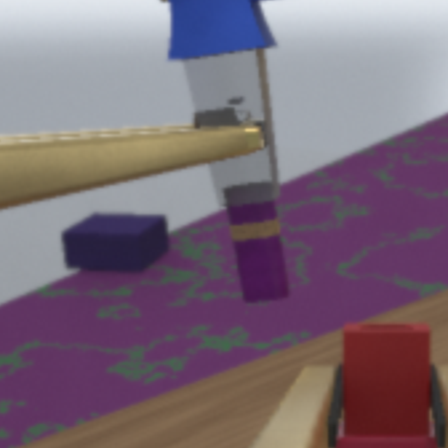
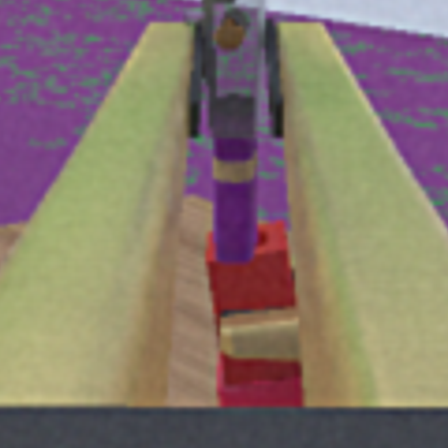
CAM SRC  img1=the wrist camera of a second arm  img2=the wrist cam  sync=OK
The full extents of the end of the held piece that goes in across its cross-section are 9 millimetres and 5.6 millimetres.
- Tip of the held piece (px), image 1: [267, 298]
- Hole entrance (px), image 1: [386, 326]
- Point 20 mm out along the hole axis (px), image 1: [386, 220]
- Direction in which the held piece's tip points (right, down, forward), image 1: [0.14, 0.96, 0.25]
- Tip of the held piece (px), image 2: [235, 250]
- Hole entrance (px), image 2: [246, 240]
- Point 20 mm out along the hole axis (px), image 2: [226, 116]
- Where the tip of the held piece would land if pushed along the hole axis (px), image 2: [241, 287]
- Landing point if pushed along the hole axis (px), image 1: [267, 326]
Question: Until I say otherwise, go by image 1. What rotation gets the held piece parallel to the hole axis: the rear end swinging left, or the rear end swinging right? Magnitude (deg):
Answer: Right, 9°
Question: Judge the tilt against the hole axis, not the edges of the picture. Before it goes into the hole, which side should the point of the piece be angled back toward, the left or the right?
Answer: It should be angled back toward the left.
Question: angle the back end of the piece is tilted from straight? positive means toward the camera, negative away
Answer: +9°
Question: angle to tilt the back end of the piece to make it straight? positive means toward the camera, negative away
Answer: -9°
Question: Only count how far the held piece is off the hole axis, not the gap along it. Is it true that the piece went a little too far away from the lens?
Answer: Yes
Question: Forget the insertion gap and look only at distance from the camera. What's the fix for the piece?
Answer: Move it toward the camera.
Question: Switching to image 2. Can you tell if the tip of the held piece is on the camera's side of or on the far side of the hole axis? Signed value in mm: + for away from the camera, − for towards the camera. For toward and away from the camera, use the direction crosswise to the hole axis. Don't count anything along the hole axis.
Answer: -22.6
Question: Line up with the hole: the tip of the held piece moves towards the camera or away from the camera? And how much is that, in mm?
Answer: Away, 22.6 mm
